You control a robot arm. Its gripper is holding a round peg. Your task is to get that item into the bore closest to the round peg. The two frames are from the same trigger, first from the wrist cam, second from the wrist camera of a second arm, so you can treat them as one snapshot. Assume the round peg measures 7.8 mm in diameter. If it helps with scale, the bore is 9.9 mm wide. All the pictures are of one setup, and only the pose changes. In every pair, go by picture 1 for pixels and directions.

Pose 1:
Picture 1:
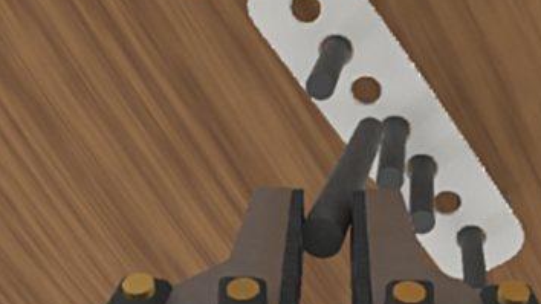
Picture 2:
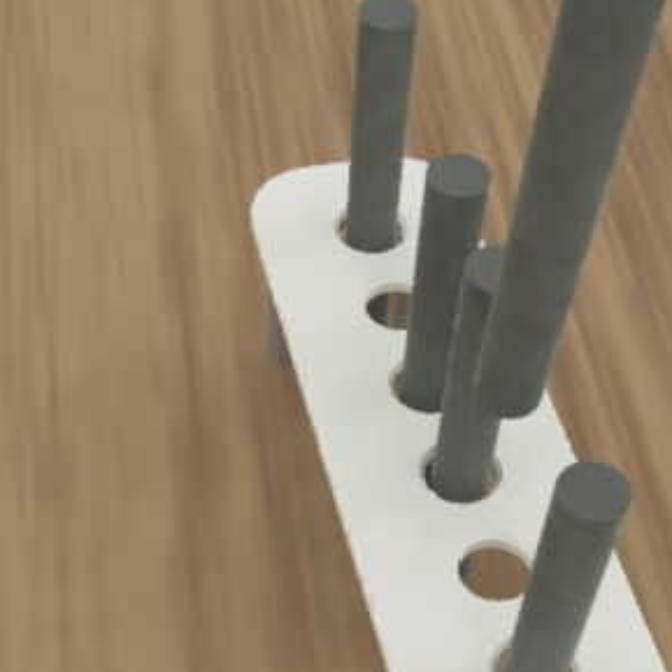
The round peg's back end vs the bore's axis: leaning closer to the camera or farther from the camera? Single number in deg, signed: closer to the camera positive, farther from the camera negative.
6.6
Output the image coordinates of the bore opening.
(366, 91)

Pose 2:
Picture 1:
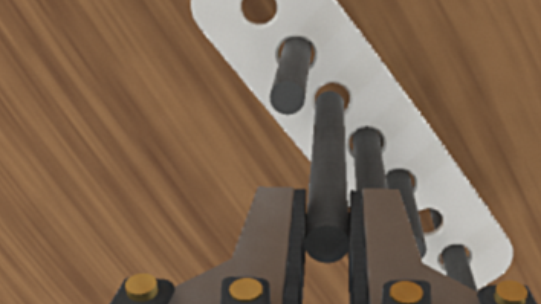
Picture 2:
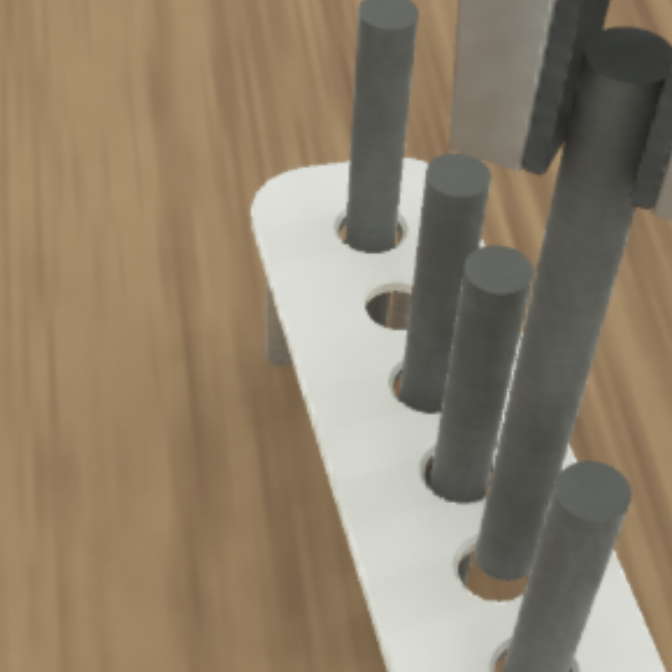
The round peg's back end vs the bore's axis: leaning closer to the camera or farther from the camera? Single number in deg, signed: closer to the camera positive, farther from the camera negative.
-0.1
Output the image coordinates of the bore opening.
(332, 100)

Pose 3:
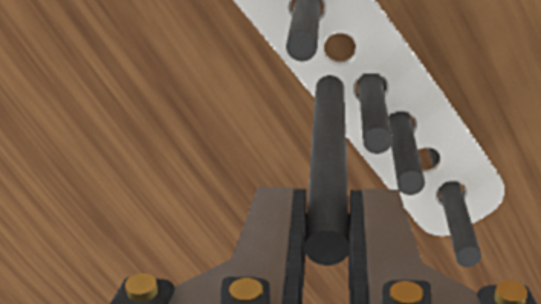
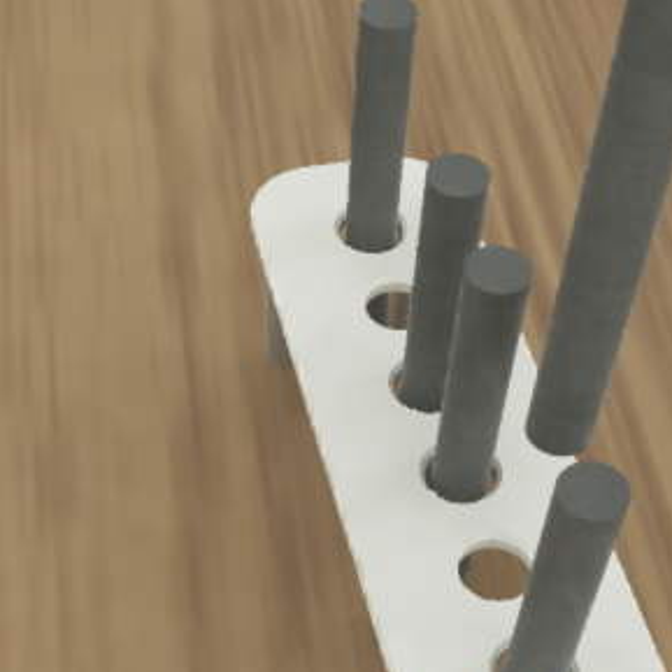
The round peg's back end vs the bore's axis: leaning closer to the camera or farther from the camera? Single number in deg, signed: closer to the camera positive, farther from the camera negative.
0.0
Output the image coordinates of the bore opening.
(340, 48)

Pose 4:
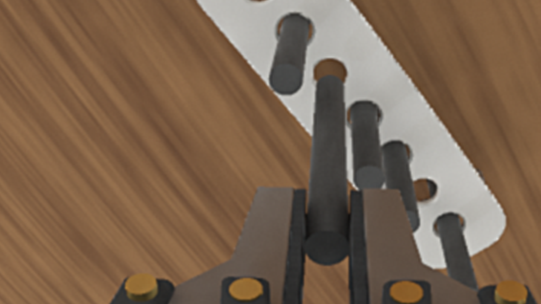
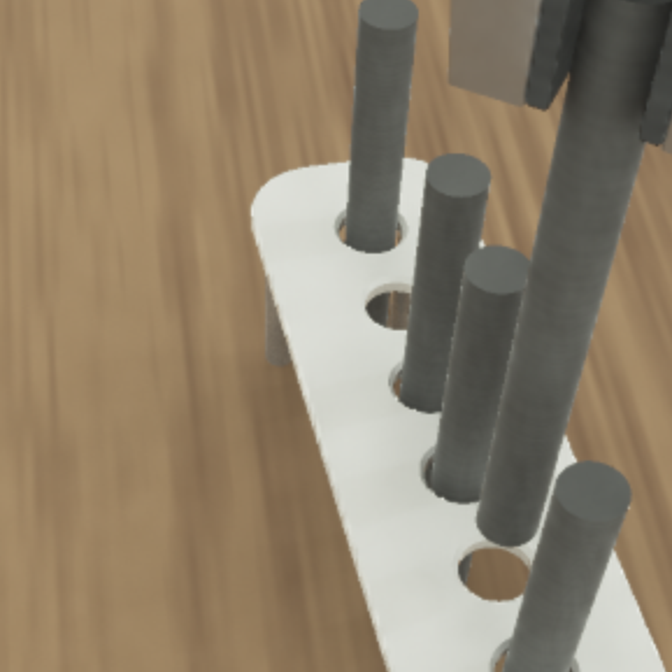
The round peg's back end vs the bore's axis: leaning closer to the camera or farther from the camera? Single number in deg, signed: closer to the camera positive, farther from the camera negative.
0.0
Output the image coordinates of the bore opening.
(330, 75)
